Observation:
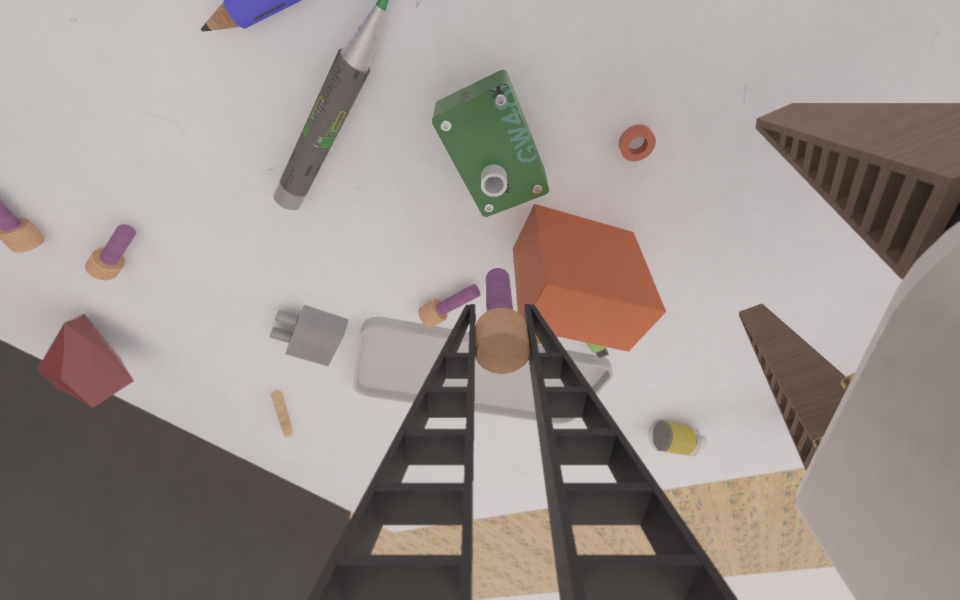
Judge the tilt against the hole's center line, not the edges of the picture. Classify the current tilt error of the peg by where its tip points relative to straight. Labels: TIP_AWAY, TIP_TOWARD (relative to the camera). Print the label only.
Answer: TIP_AWAY
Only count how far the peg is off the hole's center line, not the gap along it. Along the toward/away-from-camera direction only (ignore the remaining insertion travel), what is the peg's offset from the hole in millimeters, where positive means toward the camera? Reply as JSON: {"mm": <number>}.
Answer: {"mm": -2.5}
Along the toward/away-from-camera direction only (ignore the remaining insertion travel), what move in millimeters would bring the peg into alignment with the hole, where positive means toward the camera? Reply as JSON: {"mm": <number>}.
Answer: {"mm": 2.5}
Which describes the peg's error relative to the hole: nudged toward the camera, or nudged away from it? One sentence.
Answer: It's nudged away from the camera.
